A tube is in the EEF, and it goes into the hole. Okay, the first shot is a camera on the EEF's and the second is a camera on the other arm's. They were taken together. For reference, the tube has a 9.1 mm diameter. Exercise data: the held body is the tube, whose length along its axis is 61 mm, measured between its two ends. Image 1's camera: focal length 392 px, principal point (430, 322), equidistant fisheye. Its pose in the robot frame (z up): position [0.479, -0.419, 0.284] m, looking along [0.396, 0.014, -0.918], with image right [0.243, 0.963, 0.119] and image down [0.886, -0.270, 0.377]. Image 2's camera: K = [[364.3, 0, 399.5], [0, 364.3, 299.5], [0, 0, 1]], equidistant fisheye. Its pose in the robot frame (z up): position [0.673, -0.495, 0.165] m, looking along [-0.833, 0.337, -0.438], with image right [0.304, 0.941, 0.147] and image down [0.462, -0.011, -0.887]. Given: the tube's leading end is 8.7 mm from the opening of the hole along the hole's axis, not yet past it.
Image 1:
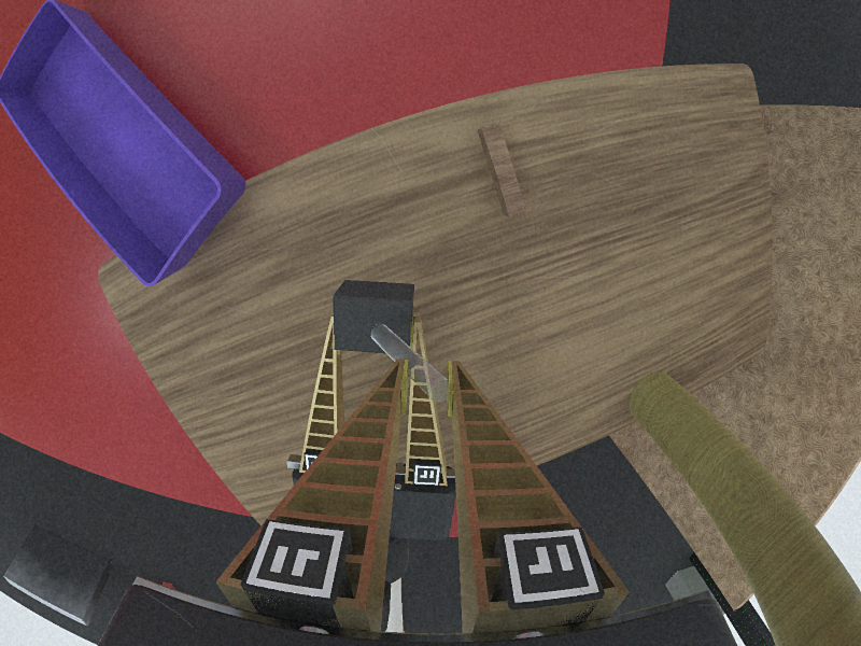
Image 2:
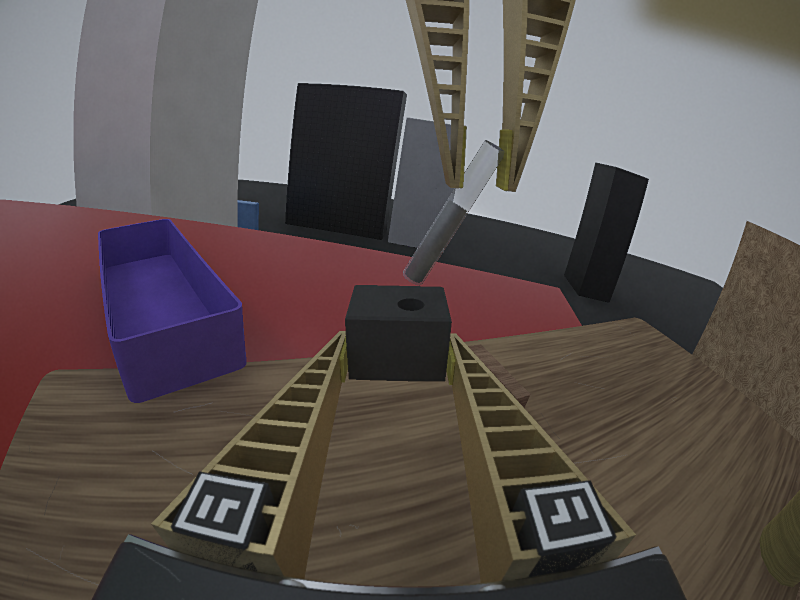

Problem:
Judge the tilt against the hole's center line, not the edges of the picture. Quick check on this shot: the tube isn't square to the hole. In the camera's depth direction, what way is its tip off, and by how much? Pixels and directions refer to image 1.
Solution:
Away from the camera, 10°
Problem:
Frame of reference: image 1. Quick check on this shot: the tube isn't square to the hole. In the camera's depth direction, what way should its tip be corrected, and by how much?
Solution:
Toward the camera, 10°
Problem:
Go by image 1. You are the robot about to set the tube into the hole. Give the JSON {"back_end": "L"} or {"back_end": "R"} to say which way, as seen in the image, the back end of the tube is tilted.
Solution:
{"back_end": "R"}
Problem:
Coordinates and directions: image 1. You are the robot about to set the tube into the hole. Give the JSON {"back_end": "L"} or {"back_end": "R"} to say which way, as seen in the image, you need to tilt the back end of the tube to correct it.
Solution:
{"back_end": "L"}
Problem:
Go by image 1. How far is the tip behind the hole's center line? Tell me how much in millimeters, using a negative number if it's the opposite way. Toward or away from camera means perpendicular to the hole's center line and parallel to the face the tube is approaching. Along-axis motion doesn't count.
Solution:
-5
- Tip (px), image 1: (378, 331)
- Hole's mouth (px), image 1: (380, 333)
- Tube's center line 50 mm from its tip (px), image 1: (427, 377)
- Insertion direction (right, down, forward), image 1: [0.01, -0.37, 0.93]
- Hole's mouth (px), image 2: (410, 304)
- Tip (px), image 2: (411, 279)
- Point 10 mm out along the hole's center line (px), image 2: (411, 281)
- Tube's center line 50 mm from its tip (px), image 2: (480, 170)
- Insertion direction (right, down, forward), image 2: [-0.02, 0.90, 0.45]
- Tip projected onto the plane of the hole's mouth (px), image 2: (410, 298)
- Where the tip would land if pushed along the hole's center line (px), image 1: (380, 325)
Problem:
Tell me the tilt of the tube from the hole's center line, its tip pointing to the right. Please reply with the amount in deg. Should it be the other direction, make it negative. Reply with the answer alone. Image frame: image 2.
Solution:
-28
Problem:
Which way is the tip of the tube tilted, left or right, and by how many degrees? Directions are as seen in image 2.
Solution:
Left, 28 degrees
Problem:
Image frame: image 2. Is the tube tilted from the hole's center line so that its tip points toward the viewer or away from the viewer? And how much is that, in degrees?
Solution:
Toward, 3 deg
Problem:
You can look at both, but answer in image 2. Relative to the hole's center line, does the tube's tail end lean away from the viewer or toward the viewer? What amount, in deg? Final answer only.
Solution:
Away, 3 deg
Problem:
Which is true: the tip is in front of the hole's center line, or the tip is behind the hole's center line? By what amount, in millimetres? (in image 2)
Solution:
Behind, 5 mm
